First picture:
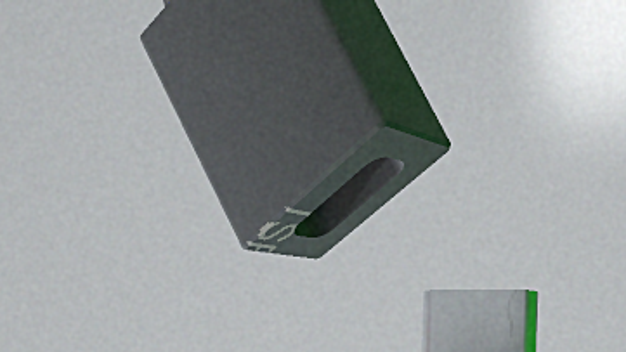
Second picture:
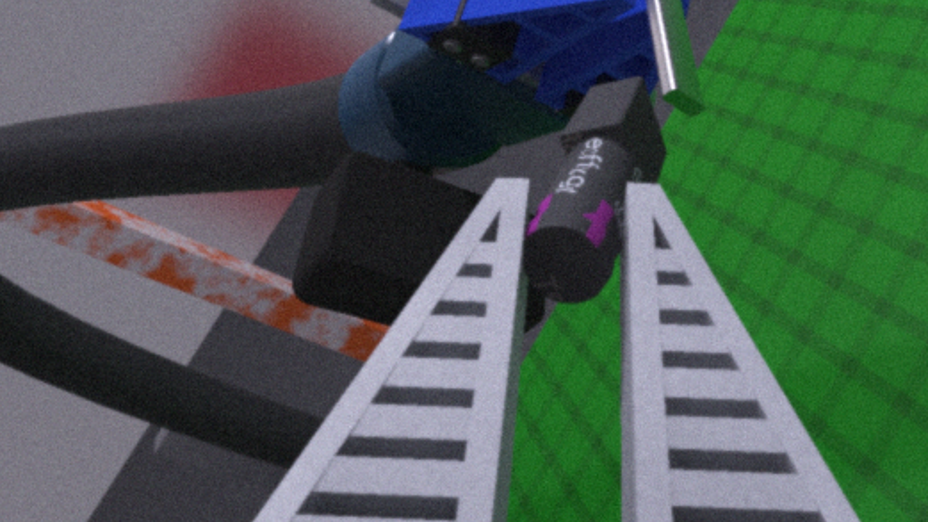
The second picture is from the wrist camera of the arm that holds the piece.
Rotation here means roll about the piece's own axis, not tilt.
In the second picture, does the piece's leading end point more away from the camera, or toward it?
away
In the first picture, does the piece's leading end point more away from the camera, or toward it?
toward
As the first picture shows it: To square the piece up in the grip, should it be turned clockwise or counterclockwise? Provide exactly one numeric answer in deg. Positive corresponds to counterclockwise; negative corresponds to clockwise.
21
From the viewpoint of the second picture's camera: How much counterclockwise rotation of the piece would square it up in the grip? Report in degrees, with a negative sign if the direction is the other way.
-21
